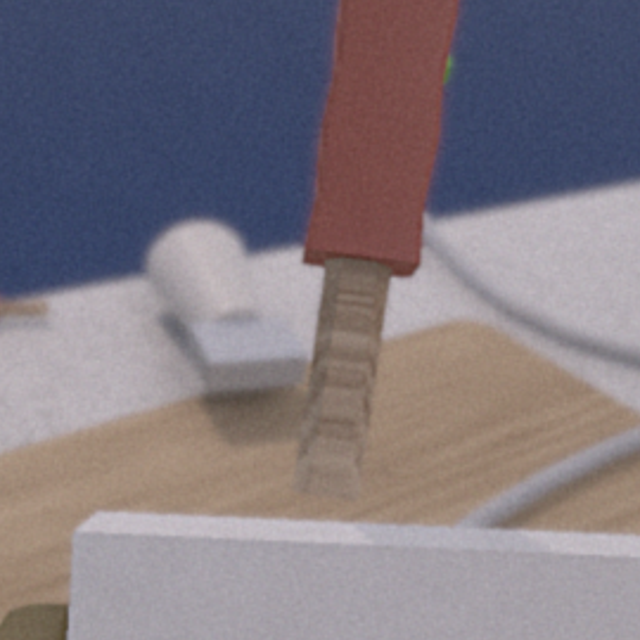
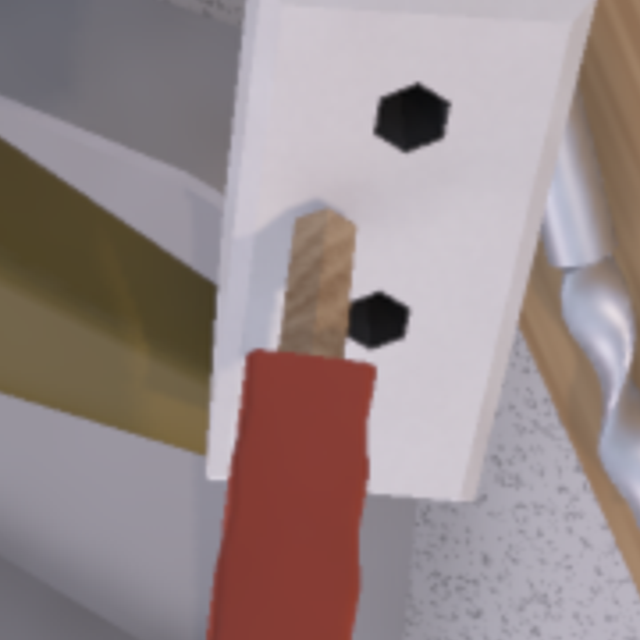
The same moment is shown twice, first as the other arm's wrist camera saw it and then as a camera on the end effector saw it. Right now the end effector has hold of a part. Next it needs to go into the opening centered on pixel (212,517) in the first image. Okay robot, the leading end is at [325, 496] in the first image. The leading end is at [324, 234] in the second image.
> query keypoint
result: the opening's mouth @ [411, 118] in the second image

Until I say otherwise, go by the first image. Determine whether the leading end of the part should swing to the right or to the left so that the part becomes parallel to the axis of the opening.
right
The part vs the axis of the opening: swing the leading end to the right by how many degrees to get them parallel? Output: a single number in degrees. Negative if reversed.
+6
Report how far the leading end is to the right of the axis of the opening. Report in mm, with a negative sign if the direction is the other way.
+8
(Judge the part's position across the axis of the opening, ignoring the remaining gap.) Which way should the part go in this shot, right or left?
It should go left.
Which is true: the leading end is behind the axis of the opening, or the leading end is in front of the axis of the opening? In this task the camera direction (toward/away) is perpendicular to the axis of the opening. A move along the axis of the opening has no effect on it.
in front
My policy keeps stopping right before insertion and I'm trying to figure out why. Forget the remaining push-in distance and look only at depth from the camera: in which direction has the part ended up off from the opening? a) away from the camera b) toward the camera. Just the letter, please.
b
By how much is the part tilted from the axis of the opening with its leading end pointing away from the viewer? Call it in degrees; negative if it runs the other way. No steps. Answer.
+4
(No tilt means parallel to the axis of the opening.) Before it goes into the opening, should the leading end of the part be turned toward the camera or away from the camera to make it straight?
toward
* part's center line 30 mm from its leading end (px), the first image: [390, 51]
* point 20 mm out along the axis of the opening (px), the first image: [224, 238]
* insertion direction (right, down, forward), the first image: [-0.04, 1.00, -0.04]
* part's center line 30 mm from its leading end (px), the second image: [284, 587]
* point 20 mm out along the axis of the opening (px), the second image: [426, 307]
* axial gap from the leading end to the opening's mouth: 2 mm
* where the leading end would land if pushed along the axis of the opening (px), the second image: [323, 219]
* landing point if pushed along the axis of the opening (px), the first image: [324, 521]
